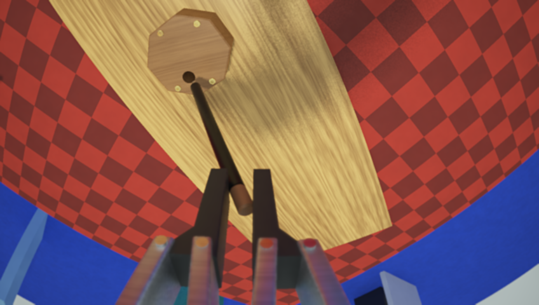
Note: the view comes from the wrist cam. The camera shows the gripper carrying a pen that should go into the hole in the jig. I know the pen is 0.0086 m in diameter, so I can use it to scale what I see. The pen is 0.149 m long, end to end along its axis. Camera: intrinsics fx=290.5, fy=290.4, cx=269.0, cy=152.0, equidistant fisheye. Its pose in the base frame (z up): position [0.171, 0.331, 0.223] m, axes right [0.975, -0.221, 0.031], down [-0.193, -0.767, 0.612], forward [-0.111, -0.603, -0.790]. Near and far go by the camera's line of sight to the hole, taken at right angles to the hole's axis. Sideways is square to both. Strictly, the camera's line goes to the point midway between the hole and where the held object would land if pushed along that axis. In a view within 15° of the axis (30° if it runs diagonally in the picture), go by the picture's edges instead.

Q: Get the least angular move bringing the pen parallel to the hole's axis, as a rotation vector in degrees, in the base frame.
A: [-6, -19, 0]

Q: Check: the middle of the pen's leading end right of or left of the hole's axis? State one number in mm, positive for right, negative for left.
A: +5.2

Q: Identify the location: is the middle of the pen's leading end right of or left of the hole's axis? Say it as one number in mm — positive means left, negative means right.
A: -5.2

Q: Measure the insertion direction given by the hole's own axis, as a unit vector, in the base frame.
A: [0.00, 0.00, -1.00]

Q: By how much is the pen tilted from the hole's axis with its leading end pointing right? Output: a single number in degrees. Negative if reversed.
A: -18

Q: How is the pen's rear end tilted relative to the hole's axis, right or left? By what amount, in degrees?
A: right, 18°

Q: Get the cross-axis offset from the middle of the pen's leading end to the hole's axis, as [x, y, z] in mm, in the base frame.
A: [-4.6, 2.8, 0.0]
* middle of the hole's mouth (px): (188, 77)
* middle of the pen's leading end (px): (193, 81)
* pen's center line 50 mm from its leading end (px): (203, 108)
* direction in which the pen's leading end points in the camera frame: [-0.37, -0.59, 0.72]
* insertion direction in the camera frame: [-0.03, -0.61, 0.79]
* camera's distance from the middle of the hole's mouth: 26.1 cm
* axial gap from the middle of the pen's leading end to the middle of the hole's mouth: 6.3 mm
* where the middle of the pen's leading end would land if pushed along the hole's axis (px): (194, 78)
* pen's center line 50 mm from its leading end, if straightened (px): (179, 110)
